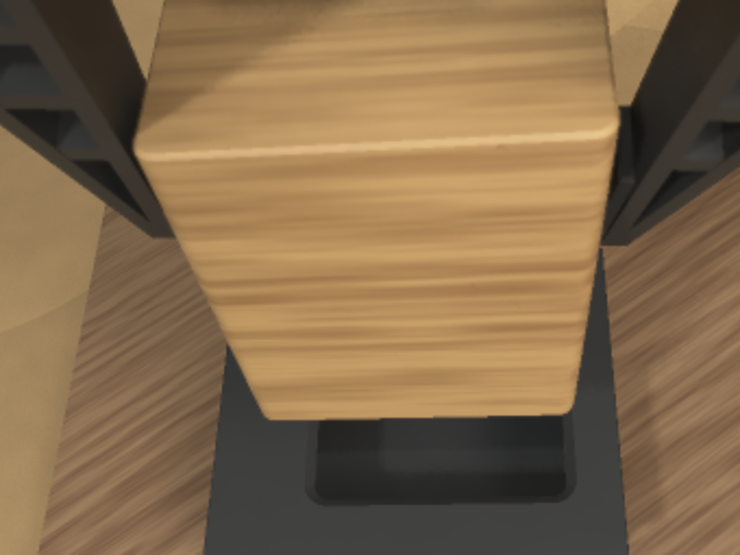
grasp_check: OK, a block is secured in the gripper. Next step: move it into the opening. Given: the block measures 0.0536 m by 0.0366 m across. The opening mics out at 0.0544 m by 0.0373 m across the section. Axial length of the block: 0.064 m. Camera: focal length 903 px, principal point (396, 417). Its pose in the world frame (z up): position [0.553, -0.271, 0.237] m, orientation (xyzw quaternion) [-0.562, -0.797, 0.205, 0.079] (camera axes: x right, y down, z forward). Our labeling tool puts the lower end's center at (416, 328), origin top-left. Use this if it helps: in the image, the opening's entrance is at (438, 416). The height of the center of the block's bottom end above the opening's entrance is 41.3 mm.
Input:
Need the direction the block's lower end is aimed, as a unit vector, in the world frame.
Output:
[0.05, 0.01, -1.00]

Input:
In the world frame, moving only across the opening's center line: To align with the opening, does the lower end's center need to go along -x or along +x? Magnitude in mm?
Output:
-x, 2.1 mm

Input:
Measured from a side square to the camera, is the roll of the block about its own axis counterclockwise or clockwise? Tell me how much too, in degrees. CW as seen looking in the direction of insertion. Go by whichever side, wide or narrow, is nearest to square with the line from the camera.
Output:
clockwise, 8 degrees

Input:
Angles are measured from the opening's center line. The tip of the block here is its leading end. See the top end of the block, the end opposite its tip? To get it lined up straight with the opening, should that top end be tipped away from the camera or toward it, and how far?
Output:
Toward the camera, 3 degrees.

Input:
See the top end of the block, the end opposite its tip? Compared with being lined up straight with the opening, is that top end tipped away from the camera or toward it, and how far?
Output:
Away from the camera, 3 degrees.

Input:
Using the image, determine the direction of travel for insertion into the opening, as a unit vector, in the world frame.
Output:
[0.00, 0.00, -1.00]

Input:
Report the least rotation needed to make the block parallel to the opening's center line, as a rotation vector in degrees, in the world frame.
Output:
[-1, 3, 0]

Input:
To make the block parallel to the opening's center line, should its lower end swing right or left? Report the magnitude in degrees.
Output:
right, 1 degree

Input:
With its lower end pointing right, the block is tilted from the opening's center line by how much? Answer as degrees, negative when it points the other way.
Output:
-1

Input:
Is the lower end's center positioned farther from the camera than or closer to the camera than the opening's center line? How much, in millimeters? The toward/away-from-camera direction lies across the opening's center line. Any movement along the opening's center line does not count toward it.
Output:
closer, 1.5 mm

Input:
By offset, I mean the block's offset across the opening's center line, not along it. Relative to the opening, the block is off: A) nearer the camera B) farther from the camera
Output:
A

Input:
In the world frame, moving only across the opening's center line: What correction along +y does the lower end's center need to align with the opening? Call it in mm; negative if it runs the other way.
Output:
0.7
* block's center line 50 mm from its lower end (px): (387, 119)
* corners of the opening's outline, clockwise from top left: (322, 346), (558, 338), (567, 493), (312, 497)
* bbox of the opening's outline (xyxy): [312, 338, 567, 497]
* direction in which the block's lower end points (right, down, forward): [0.10, 0.46, 0.88]
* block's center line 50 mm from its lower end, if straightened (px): (384, 133)
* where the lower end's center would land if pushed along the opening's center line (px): (432, 423)
